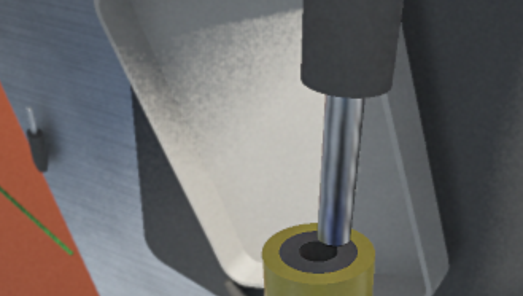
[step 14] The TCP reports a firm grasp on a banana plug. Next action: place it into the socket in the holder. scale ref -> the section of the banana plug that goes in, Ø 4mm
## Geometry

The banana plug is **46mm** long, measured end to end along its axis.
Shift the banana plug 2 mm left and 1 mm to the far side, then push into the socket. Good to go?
Not yet. Tilt the banana plug's tail end 3.4 degrees left, pivoting on its leading end. Then make that move, and slide it straight in.
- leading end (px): (333, 240)
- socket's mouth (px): (318, 251)
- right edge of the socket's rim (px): (338, 251)
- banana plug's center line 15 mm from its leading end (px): (343, 112)
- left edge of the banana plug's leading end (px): (321, 240)
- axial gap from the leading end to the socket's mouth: 2 mm
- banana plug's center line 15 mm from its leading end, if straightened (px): (335, 111)
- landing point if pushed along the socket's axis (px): (333, 257)
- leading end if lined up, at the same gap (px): (318, 234)
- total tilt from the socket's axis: 3.5 degrees
